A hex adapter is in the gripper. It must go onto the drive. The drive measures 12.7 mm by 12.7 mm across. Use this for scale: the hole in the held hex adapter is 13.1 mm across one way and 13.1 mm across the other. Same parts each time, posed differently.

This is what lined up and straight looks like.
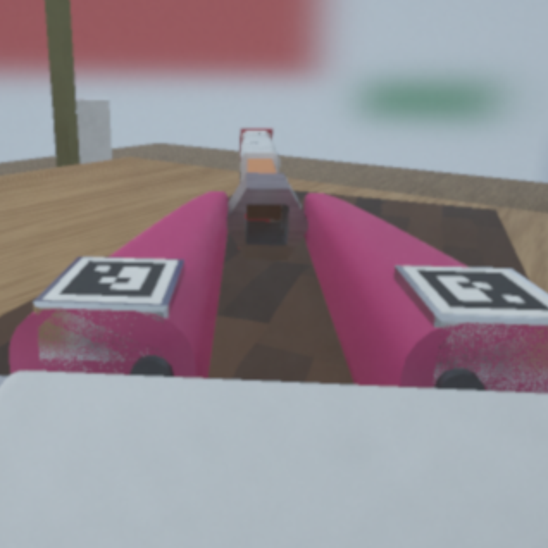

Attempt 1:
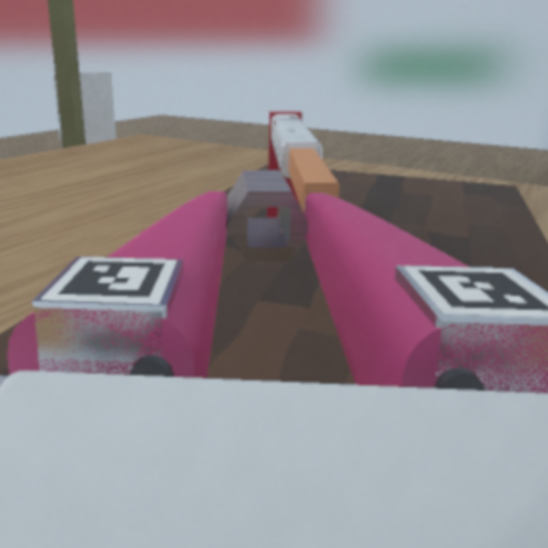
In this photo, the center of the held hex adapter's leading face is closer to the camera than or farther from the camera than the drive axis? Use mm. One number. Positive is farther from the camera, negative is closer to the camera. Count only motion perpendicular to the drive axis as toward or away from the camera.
-8
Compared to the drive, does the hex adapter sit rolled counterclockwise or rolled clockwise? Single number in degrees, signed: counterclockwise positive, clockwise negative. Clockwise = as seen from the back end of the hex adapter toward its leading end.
-1
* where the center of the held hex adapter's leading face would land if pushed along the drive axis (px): [259, 196]
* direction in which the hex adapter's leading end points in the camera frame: [0.00, -0.28, 0.96]
